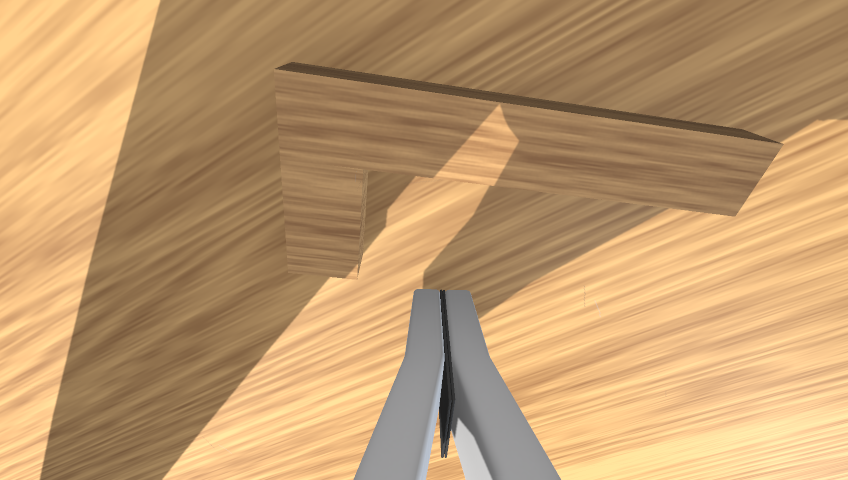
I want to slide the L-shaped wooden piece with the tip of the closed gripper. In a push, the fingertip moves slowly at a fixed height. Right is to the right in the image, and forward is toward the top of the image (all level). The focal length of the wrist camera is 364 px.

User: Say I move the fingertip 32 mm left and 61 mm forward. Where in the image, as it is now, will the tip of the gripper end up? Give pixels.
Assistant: [307, 125]

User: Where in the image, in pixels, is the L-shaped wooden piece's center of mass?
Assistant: [476, 160]

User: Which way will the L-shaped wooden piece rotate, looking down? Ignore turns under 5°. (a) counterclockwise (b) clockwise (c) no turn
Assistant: b

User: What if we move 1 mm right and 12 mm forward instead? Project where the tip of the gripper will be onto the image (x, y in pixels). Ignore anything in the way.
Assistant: [444, 289]
